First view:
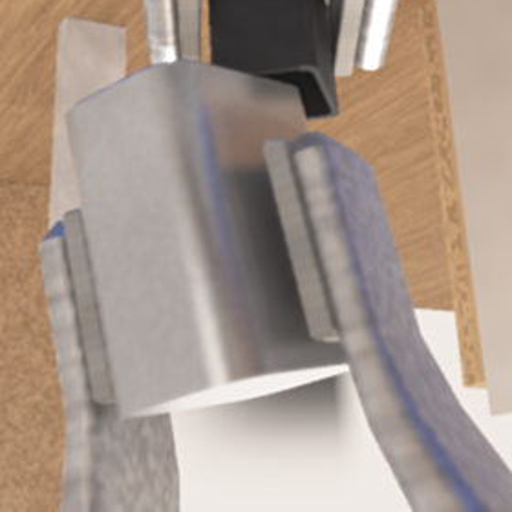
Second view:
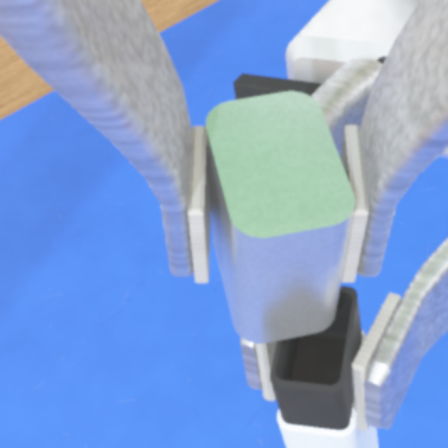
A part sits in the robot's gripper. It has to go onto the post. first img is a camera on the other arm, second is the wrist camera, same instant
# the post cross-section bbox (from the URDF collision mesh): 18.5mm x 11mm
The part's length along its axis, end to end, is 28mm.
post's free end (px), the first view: (278, 98)
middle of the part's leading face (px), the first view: (185, 102)
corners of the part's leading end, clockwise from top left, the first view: (45, 117), (170, 52), (312, 88), (197, 141)
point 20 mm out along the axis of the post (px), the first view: (292, 289)
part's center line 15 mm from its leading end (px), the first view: (219, 248)
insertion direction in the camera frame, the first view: [-0.05, -0.92, 0.39]
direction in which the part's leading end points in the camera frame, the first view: [-0.23, -0.89, 0.39]
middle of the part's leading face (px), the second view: (272, 274)
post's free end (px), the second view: (314, 334)
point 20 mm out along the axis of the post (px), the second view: (298, 255)
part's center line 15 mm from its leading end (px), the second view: (274, 218)
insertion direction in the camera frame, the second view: [0.19, 0.62, 0.77]
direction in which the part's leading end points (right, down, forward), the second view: [0.02, 0.57, 0.82]
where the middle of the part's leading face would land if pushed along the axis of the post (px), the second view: (274, 282)
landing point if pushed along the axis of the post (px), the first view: (184, 81)

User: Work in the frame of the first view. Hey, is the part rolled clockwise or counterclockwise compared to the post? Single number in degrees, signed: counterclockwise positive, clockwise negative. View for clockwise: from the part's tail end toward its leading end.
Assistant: 24

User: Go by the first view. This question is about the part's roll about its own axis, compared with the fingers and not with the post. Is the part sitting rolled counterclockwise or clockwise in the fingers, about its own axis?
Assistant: counterclockwise

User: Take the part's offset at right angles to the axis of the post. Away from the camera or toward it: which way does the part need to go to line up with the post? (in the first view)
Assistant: away

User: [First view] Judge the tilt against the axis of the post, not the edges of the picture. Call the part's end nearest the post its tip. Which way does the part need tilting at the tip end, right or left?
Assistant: Right

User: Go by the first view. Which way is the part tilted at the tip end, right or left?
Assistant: Left

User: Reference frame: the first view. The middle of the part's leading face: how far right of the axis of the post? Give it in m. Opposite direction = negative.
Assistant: -0.010

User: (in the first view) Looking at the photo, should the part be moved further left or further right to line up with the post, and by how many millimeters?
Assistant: Further right, 10 mm

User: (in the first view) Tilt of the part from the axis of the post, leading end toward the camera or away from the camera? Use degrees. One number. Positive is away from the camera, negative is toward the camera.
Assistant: 0

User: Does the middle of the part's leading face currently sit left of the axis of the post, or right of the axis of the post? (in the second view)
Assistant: left

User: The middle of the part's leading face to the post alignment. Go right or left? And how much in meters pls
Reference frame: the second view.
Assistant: 0.004 m right
